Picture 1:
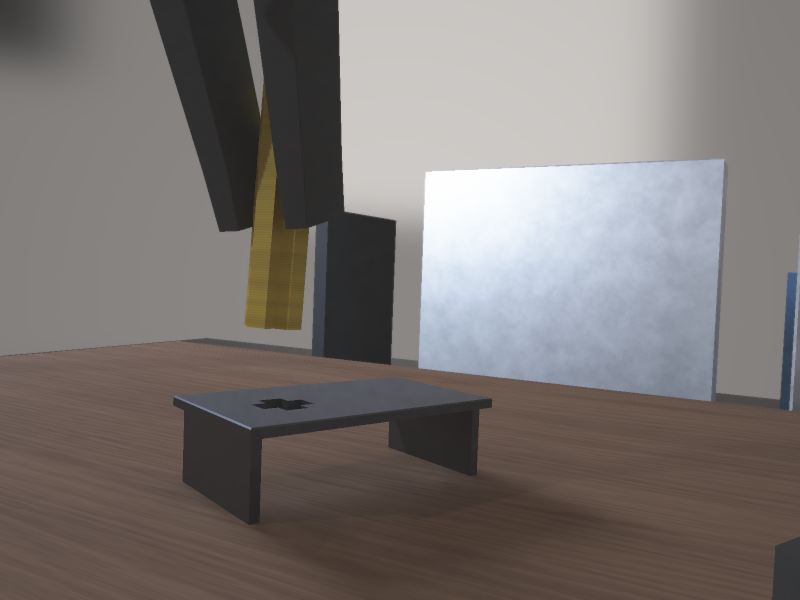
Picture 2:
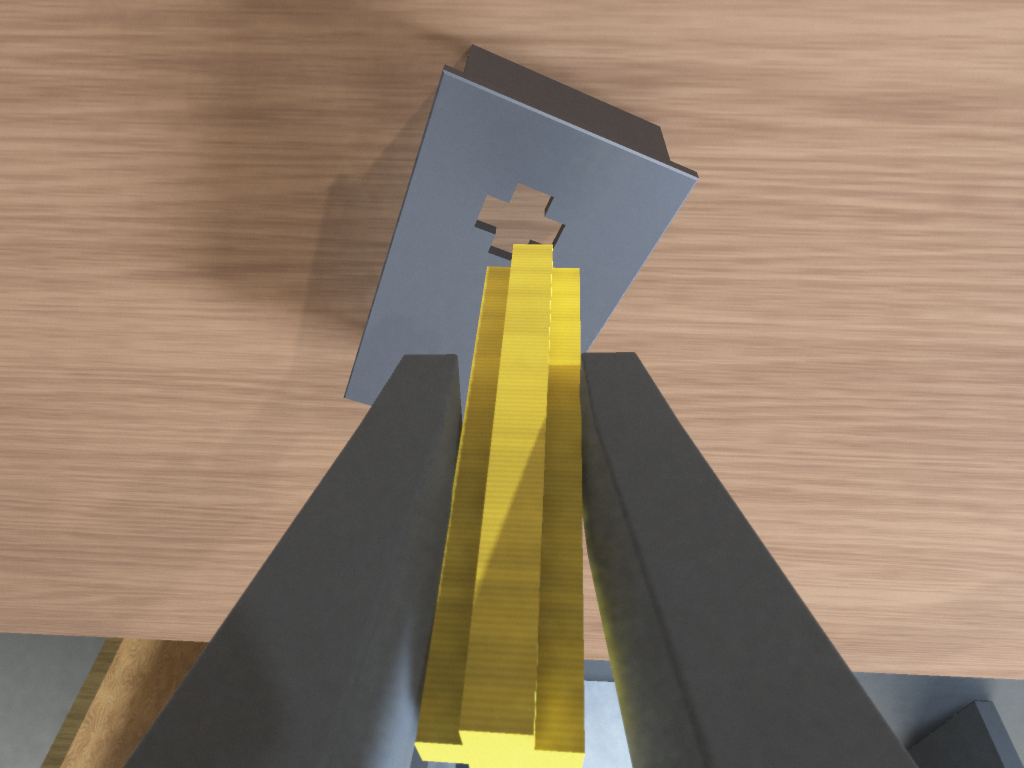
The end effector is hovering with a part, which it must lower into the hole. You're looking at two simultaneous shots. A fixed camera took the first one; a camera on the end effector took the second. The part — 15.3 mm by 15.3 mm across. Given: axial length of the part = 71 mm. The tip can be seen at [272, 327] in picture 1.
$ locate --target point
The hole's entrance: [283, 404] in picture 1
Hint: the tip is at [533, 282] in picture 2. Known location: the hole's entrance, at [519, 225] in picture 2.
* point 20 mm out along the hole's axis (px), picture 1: [285, 334]
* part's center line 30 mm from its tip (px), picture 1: [280, 222]
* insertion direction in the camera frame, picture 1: [-0.04, 1.00, 0.04]
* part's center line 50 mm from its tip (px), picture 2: [514, 551]
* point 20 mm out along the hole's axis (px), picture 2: [515, 285]
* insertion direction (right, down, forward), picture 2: [0.04, -0.69, 0.72]
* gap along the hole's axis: 21.8 mm
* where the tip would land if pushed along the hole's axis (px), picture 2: [535, 217]
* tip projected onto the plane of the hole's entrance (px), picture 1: [270, 403]
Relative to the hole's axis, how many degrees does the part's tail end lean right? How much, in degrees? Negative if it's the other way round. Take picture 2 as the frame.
-1.2
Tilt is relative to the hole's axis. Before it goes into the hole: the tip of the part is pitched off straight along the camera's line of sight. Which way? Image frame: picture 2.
Toward the lens
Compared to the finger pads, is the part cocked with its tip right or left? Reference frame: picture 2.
right
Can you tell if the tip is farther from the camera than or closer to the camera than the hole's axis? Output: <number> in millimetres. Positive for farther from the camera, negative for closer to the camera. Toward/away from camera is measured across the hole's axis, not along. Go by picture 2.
-2.0
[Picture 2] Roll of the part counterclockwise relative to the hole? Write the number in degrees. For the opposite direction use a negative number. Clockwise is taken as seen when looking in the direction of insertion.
23.0
